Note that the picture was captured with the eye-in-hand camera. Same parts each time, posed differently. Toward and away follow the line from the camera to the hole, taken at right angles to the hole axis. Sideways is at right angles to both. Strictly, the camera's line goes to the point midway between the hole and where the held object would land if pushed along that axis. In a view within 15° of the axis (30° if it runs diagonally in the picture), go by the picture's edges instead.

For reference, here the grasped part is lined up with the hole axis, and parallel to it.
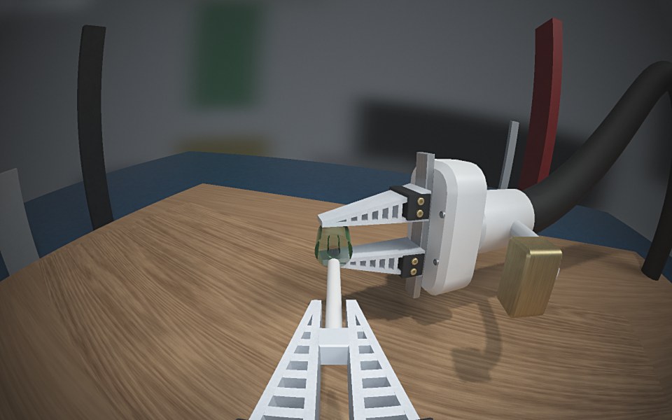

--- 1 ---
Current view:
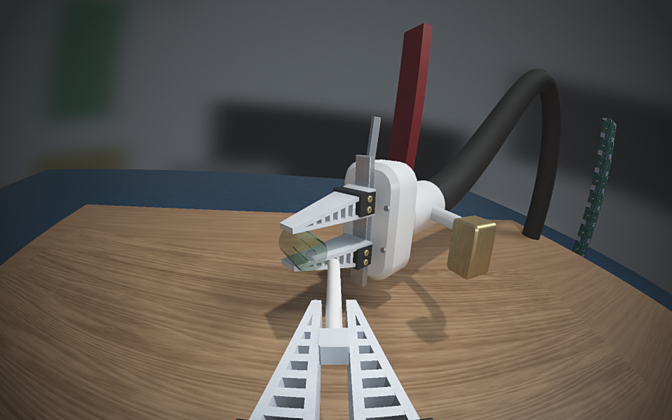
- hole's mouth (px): (311, 255)
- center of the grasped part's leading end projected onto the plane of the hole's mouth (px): (314, 248)

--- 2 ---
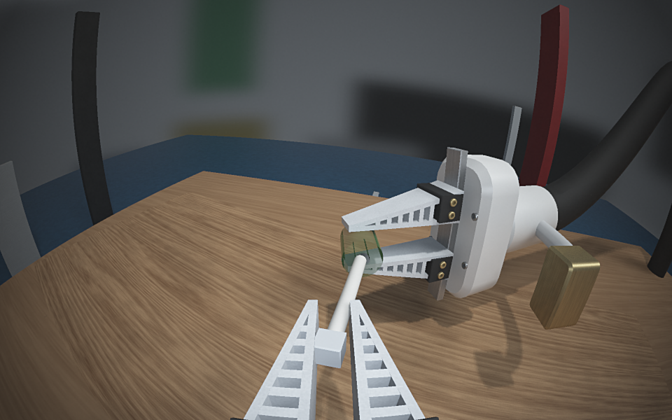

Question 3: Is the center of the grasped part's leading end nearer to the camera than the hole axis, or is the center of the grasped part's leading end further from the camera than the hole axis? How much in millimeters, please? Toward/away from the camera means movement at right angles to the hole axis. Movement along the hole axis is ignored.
0 mm
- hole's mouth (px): (362, 259)
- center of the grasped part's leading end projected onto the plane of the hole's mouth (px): (360, 259)

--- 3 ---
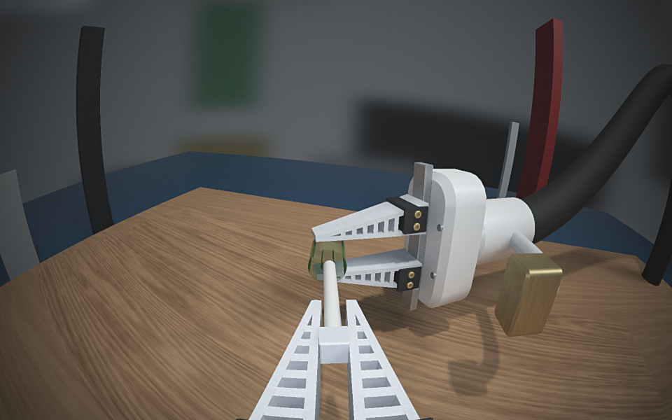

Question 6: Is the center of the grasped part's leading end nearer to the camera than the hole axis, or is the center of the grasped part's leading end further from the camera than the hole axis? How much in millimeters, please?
5 mm nearer
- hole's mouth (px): (327, 267)
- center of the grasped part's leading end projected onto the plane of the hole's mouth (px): (329, 258)

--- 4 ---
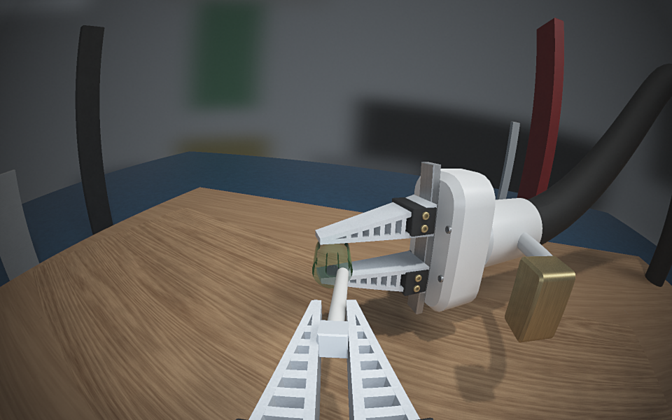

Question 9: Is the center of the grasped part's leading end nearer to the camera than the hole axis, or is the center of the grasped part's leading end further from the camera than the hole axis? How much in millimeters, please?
0 mm
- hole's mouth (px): (332, 271)
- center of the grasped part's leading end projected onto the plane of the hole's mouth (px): (342, 271)

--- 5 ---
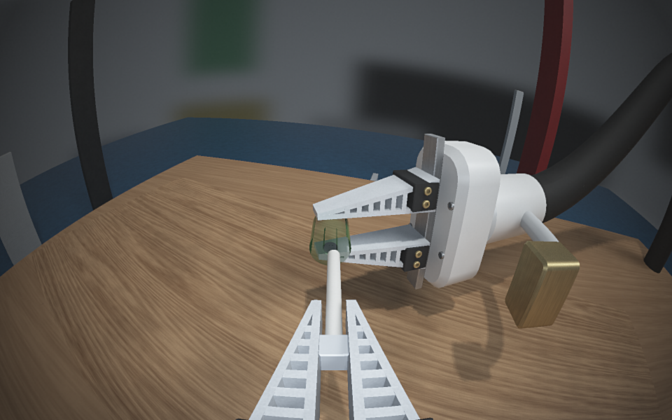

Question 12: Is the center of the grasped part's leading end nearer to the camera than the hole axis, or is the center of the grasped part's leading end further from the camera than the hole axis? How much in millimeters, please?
2 mm further
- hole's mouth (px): (330, 248)
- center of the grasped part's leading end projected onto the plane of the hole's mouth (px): (333, 251)
